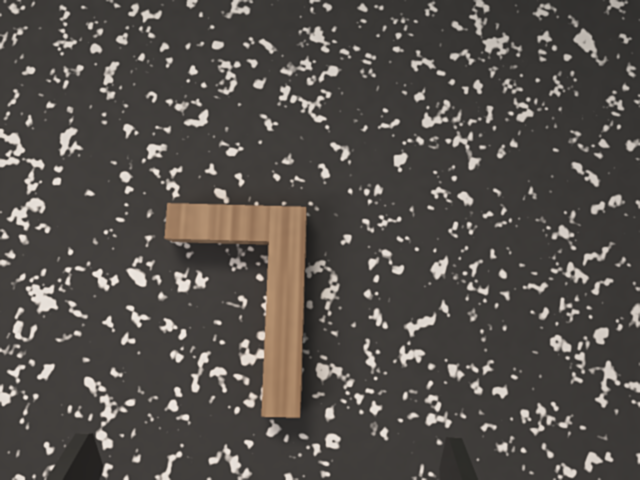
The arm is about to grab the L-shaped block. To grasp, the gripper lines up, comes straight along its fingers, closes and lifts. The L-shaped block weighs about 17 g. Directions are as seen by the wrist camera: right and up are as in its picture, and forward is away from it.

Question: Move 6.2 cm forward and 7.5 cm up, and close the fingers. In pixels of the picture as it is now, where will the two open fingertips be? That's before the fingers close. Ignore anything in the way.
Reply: (174, 203) and (401, 206)

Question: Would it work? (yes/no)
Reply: no

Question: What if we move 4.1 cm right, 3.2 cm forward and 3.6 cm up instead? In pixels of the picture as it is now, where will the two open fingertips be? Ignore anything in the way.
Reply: (259, 305) and (531, 308)

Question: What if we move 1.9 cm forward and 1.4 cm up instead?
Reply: (128, 376) and (425, 379)
